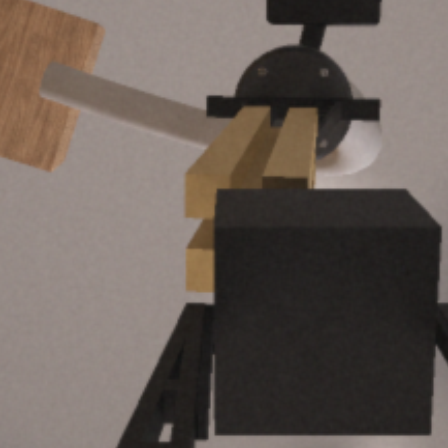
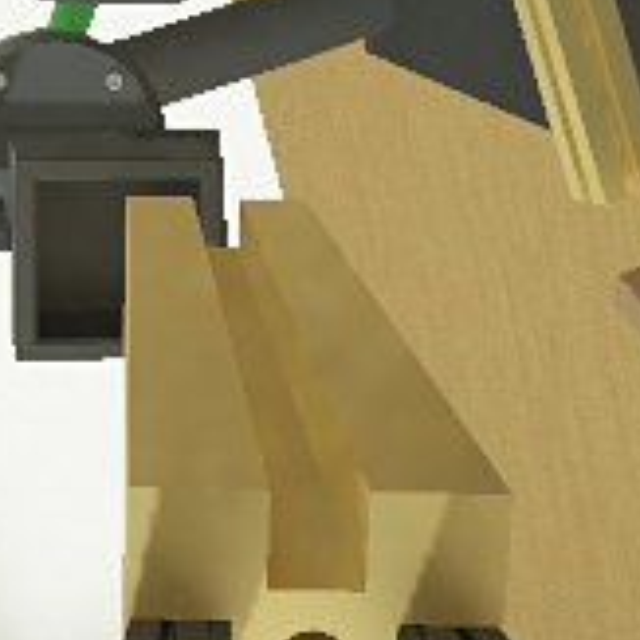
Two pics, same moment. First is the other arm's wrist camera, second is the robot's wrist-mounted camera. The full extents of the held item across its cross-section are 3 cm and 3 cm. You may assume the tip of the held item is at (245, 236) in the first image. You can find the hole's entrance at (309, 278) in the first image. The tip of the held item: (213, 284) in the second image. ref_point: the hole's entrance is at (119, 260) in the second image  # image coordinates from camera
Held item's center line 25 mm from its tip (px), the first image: (256, 207)
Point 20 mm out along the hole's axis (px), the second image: (135, 287)
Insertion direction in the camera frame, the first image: [0.00, 0.17, -0.99]
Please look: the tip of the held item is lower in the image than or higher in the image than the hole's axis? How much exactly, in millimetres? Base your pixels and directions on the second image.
1.1 mm higher
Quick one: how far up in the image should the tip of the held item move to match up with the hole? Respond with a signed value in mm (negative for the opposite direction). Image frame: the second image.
-1.1
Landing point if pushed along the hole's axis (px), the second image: (188, 253)
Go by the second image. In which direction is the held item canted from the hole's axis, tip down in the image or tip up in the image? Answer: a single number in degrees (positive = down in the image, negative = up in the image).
-0.3
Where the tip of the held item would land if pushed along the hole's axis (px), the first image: (247, 272)
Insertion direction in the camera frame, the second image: [-0.12, -0.17, 0.98]
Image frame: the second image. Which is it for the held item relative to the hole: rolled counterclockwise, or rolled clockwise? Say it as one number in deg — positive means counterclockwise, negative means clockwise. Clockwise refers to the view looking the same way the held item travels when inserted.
0.0
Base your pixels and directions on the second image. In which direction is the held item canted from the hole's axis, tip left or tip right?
Right
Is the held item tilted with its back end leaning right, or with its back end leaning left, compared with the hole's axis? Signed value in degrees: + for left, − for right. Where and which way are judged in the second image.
7.8
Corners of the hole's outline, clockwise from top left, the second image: (39, 180), (202, 179), (197, 337), (38, 340)
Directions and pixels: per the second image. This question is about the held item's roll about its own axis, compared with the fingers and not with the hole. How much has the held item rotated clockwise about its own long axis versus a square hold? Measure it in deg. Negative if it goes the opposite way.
0.0
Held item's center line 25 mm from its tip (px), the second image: (224, 326)
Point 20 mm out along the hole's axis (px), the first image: (300, 245)
